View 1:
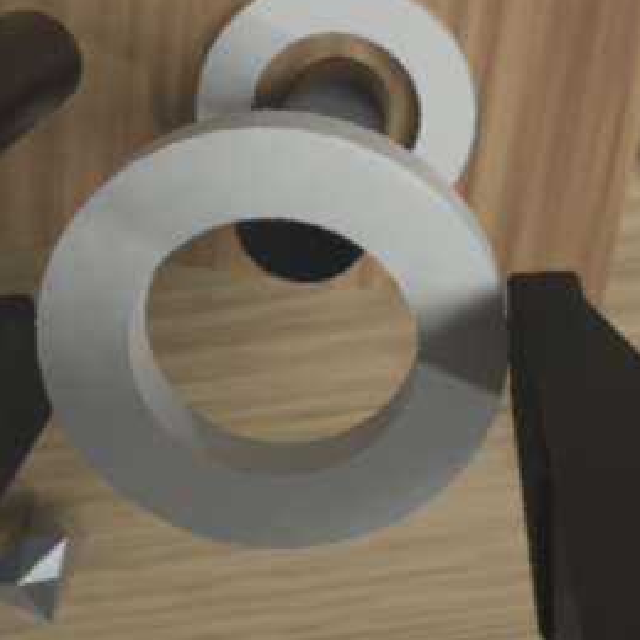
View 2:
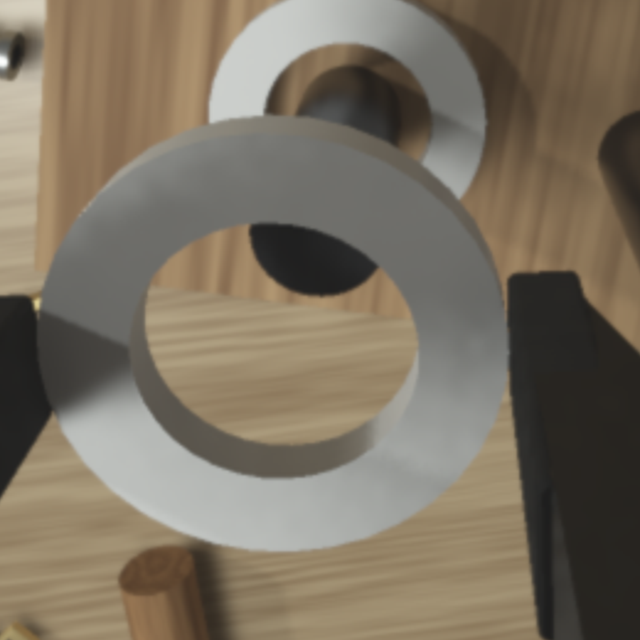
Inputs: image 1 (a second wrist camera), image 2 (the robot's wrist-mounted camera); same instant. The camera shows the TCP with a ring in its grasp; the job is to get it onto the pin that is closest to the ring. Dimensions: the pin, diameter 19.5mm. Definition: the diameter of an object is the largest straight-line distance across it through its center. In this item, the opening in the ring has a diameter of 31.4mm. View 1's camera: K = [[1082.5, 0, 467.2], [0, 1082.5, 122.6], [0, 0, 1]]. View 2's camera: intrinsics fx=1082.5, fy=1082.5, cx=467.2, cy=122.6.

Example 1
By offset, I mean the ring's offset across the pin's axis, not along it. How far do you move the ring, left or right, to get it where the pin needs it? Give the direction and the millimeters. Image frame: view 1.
1.3 mm left

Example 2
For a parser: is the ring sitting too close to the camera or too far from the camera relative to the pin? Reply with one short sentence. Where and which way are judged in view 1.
It is too far from the camera.
